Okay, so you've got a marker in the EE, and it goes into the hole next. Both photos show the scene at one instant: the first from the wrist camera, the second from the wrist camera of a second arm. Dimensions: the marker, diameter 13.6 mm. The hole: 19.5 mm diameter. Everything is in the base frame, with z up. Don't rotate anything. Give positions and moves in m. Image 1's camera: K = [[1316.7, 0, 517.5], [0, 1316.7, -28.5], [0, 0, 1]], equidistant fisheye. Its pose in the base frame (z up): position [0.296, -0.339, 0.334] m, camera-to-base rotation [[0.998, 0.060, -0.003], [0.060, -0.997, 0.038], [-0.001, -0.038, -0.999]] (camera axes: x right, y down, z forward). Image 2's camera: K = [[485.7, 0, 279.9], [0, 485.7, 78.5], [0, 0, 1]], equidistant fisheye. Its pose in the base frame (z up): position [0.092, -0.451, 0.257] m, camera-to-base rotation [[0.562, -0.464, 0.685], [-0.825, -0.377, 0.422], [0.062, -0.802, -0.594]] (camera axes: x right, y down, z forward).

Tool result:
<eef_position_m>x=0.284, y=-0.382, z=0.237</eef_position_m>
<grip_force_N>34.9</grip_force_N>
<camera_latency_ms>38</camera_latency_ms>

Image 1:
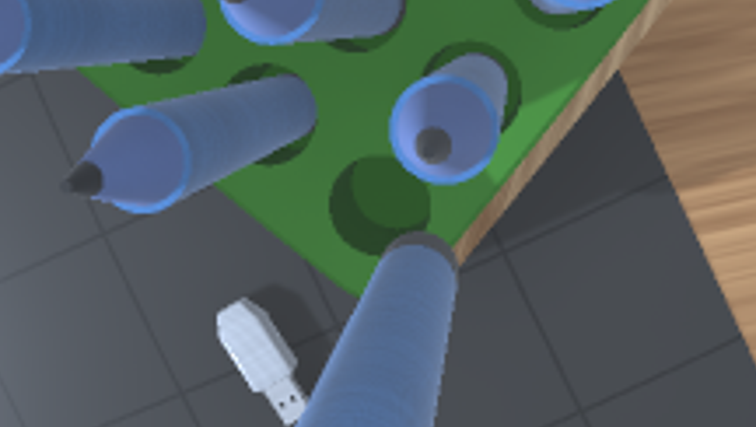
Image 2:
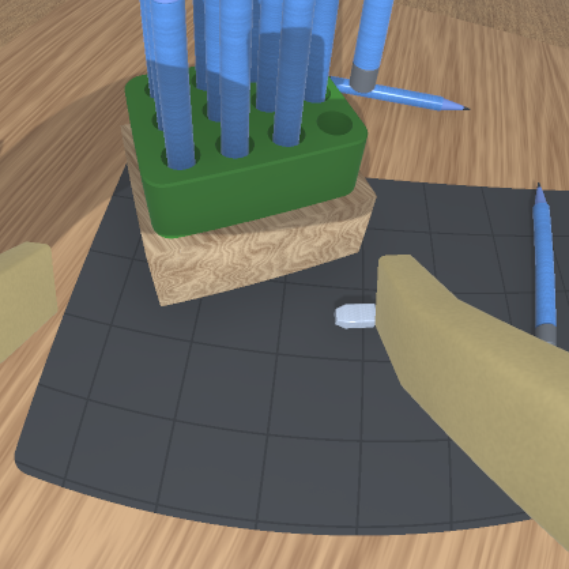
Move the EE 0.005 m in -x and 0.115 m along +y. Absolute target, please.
x=0.279, y=-0.267, z=0.237
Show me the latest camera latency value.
38 ms
